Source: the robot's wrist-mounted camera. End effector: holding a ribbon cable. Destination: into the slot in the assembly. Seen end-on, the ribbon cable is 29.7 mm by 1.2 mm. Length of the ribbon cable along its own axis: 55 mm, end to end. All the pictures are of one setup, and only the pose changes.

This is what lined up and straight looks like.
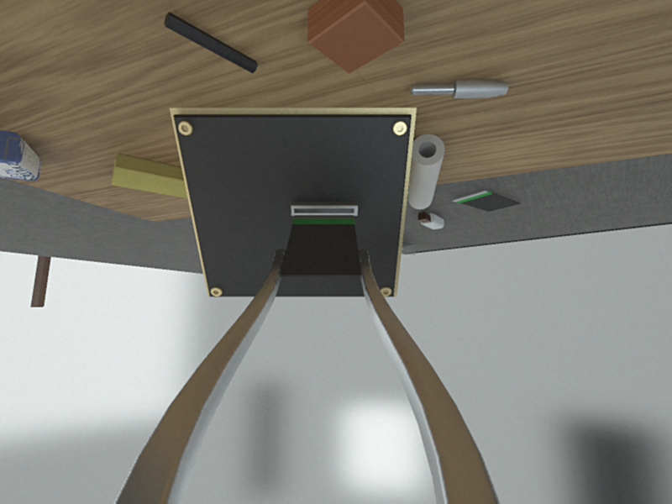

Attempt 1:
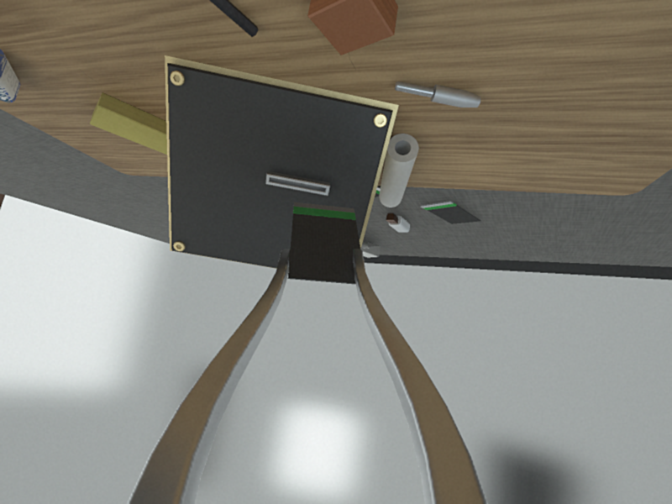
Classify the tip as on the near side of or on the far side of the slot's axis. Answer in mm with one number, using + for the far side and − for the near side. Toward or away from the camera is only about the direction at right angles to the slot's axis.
0

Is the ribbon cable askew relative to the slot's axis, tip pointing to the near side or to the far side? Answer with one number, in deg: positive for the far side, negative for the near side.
-8

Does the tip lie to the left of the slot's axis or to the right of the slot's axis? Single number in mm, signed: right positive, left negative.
15

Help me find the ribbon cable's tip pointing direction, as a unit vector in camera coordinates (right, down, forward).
[-0.04, -0.61, 0.79]

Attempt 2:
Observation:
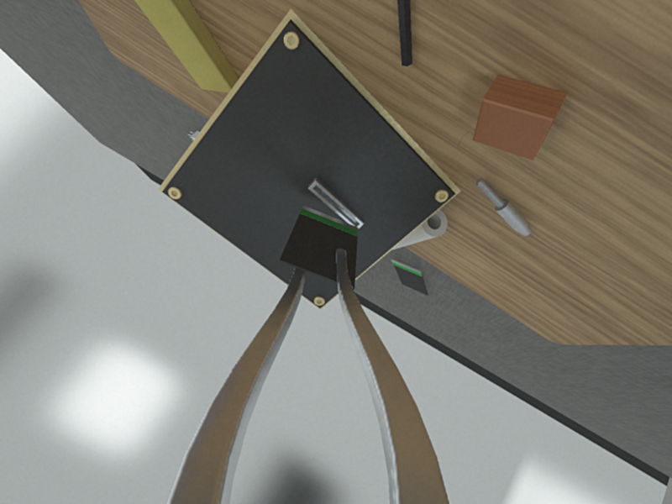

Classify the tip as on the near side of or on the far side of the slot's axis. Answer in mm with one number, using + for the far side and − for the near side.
3

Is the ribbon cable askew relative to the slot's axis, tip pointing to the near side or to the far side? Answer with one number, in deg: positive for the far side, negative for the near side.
2

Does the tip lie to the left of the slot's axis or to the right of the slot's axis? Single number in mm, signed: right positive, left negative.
-3

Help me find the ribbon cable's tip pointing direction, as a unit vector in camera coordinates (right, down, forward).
[0.08, -0.47, 0.88]

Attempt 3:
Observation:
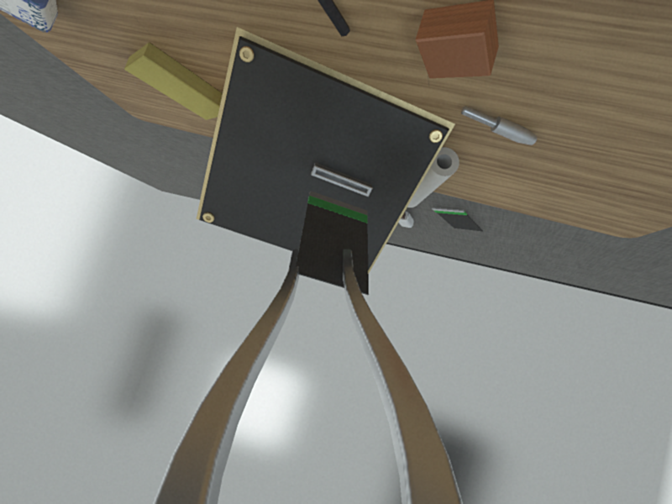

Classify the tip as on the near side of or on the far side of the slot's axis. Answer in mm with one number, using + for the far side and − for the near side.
-1

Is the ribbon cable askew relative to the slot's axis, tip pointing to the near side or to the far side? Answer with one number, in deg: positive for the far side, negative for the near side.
-8

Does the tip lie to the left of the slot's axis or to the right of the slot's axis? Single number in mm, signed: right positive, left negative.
-1

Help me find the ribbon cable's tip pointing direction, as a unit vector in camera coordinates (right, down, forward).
[0.06, -0.66, 0.75]

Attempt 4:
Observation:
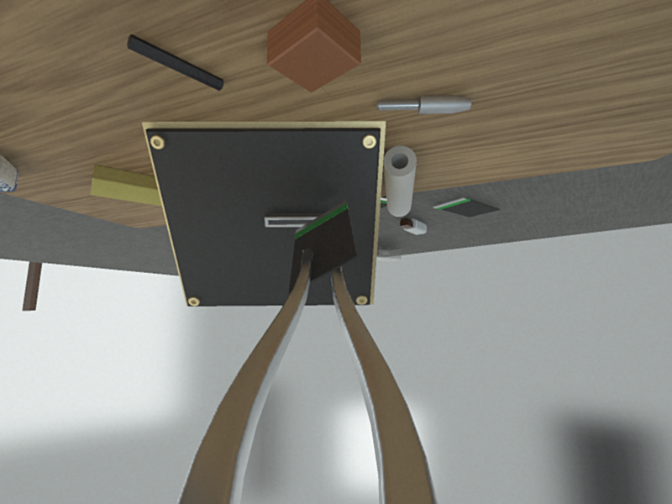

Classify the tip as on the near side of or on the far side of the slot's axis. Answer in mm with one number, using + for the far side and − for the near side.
-8

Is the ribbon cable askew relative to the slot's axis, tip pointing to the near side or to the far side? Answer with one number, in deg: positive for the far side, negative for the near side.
0

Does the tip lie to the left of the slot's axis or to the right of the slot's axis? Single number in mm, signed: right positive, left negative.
11

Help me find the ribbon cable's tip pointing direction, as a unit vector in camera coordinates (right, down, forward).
[-0.04, -0.48, 0.88]
